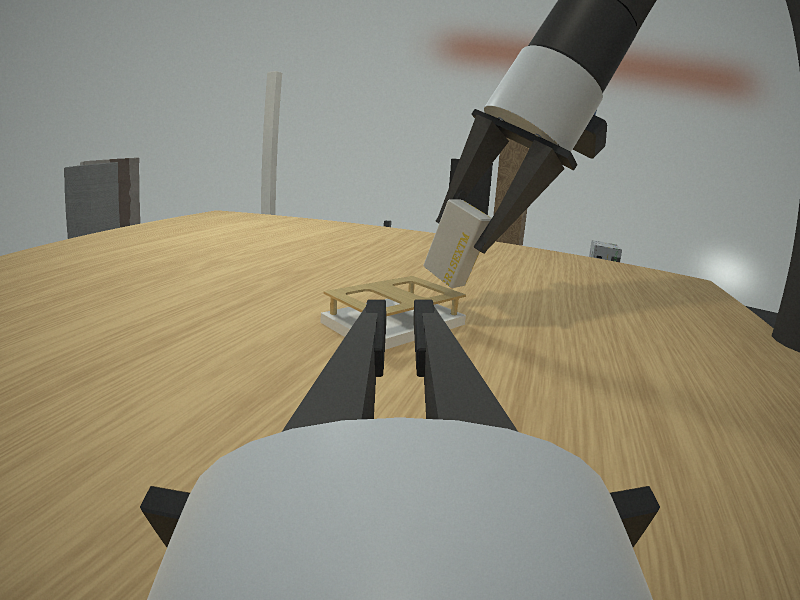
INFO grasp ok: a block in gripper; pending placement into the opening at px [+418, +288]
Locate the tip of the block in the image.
(443, 276)

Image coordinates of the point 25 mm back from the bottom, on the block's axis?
(455, 248)

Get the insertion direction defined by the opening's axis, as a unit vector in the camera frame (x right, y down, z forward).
[-0.07, 0.95, 0.31]

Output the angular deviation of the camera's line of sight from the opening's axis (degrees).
74

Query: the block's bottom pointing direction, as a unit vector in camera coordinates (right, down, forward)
[-0.30, 0.81, 0.50]

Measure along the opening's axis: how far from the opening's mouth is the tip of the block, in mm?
11.6 mm

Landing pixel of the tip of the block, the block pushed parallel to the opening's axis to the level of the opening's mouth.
(442, 290)

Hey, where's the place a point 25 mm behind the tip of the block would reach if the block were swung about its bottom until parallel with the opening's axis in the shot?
(446, 244)

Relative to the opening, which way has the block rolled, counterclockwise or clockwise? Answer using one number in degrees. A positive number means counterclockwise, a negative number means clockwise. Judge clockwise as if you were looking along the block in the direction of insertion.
2

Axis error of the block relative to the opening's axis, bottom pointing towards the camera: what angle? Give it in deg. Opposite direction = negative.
-12

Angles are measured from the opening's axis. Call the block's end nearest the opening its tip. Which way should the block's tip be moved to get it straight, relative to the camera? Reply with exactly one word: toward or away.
toward

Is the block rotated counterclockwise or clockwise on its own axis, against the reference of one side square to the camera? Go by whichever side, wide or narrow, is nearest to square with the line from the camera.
clockwise

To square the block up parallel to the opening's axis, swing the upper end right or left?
left

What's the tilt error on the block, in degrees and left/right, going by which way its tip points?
15° left

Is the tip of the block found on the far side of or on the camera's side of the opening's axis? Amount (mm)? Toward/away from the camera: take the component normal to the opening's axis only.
Unclear from this view: probably between 6.0 mm to the camera's side and 6.0 mm to the far side. I'd look again from closer, or from another side.
